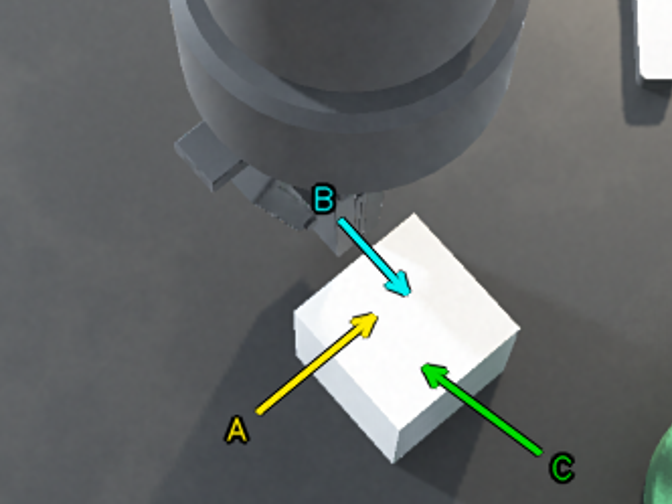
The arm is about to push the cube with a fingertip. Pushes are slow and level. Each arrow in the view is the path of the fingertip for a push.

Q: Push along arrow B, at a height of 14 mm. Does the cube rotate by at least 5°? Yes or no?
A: Yes
